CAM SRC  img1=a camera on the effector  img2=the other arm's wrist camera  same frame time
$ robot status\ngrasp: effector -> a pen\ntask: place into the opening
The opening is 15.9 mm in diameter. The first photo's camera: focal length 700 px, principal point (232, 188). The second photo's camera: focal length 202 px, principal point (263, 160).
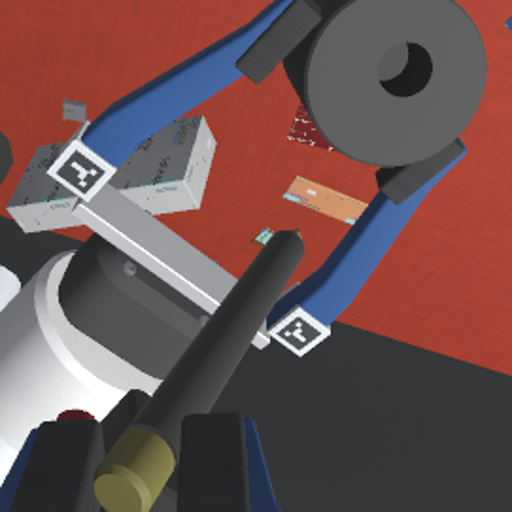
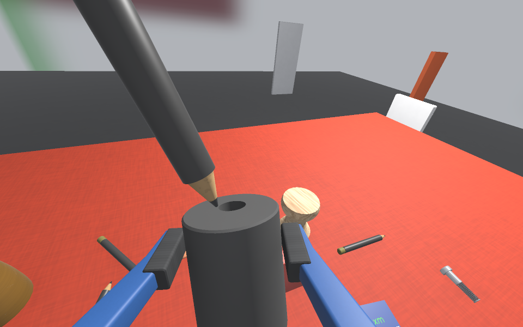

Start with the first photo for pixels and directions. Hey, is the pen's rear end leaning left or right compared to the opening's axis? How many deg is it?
21.7° left
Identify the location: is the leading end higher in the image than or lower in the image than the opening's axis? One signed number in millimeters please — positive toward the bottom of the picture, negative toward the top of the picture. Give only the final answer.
41
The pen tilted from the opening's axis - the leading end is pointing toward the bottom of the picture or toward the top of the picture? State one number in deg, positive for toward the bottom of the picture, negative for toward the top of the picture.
-1.1
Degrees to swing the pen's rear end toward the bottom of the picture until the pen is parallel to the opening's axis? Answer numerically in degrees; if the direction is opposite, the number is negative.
-1.1
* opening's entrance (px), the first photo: (405, 70)
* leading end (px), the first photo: (298, 230)
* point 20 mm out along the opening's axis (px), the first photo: (425, 83)
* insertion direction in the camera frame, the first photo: [-0.03, -0.33, 0.94]
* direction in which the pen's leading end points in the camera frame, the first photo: [0.34, -0.33, 0.88]
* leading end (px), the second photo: (216, 206)
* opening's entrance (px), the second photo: (232, 205)
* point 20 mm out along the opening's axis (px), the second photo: (228, 171)
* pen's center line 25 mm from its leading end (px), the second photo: (176, 133)
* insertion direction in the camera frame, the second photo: [0.08, 0.99, 0.14]
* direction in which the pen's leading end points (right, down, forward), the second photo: [0.33, 0.86, 0.39]
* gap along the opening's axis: 19 mm
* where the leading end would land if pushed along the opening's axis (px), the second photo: (223, 261)
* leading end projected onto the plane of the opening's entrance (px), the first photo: (290, 205)
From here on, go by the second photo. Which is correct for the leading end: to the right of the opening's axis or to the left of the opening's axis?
left
